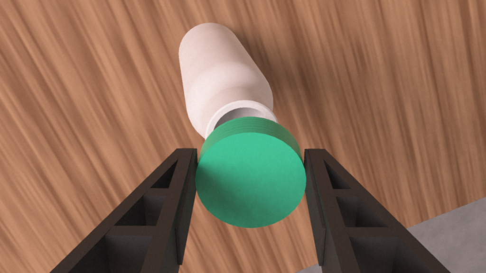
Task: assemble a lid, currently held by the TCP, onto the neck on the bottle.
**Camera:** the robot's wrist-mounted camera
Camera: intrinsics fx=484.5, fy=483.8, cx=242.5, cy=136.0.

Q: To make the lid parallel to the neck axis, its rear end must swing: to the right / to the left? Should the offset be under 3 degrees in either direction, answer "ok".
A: Right
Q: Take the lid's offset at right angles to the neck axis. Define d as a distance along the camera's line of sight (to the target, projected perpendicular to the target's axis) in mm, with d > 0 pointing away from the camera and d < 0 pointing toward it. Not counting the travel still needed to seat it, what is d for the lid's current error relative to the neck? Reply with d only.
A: -2.8
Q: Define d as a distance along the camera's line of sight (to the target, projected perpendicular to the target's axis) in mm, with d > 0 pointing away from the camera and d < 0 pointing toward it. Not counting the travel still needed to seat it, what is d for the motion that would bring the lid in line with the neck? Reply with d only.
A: 2.8
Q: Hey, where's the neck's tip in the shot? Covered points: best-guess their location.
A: (243, 136)
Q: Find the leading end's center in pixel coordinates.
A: (250, 163)
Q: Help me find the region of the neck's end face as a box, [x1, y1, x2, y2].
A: [207, 102, 278, 168]
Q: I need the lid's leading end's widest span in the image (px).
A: 103
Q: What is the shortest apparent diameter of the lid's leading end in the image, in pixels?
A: 90
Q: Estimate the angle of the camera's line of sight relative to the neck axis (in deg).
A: 25
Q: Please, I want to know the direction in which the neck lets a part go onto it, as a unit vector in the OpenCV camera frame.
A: [-0.16, -0.39, 0.91]
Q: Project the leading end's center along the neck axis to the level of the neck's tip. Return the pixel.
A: (238, 130)
